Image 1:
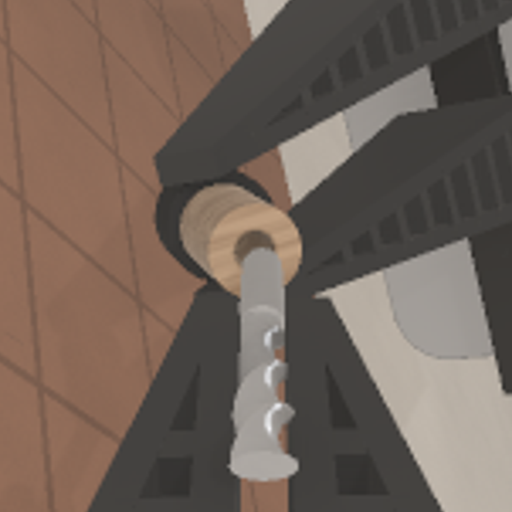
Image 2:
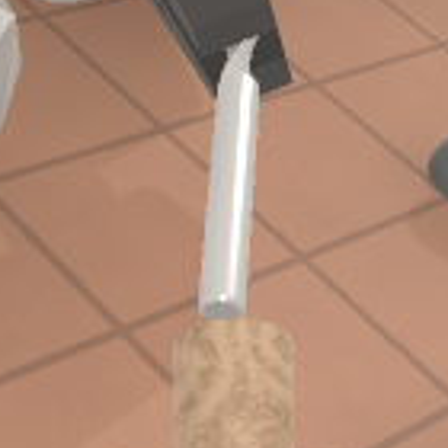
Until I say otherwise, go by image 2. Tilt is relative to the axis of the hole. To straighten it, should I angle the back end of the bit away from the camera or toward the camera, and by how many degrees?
Toward the camera, 13.1 degrees

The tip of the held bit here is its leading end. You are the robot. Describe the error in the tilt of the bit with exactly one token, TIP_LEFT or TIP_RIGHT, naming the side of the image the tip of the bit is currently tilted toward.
TIP_LEFT

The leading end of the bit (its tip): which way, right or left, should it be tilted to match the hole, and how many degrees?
Right, 3.5°

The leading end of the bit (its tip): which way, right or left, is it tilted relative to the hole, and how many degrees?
Left, 3.5°

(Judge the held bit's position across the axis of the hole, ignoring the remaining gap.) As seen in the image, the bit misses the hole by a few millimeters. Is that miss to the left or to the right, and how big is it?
To the left, 1.0 mm

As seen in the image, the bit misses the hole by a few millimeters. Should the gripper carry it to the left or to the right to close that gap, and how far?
To the right, 1.0 mm

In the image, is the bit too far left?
Yes
